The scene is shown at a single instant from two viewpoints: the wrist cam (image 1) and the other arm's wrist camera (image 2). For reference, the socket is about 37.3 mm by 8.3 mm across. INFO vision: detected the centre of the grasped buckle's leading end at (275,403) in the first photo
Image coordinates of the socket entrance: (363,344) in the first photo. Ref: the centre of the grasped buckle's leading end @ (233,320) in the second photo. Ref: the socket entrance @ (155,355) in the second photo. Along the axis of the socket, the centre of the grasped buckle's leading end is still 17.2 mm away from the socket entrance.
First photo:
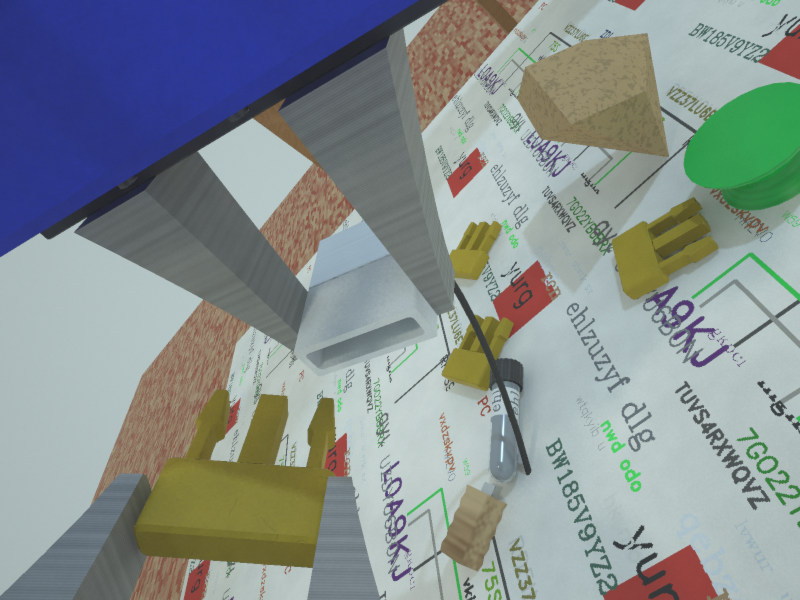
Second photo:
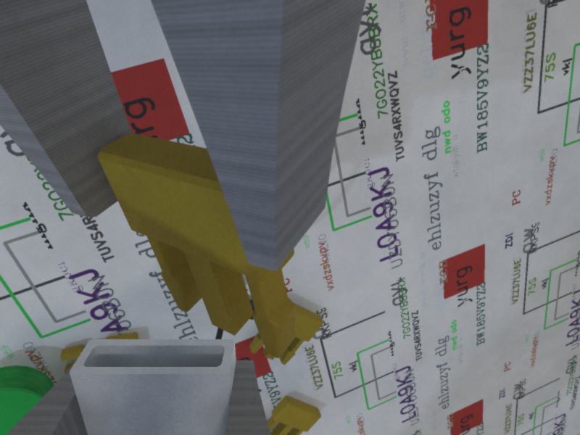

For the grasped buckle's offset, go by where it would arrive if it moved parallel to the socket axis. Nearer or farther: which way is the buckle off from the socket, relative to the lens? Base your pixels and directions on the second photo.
Nearer
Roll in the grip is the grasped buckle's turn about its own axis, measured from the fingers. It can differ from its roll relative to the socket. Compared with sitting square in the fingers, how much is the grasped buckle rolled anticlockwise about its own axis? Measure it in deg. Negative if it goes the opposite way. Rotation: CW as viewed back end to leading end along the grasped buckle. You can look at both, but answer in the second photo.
-4
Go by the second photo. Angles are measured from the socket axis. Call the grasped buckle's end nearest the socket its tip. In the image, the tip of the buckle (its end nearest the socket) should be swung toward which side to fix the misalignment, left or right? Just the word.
left
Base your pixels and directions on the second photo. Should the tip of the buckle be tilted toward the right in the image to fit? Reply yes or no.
no
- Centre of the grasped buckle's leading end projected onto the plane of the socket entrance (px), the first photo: (287,355)
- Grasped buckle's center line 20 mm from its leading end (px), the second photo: (213,260)
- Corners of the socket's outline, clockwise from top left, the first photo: (303,355), (411,315), (426,333), (320,370)
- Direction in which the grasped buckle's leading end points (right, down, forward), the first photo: [0.03, -0.53, 0.85]
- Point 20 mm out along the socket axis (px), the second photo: (145,295)
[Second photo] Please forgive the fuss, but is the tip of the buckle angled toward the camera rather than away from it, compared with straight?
No
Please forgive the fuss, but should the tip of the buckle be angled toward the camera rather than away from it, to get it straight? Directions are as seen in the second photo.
Yes
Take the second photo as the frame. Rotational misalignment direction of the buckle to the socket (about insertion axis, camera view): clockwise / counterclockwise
clockwise
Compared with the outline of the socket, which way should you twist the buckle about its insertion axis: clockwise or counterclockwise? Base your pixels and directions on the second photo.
Twist it counterclockwise.
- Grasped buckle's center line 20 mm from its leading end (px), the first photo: (258,458)
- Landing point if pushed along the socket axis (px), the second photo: (237,373)
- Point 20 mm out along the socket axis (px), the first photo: (356,402)
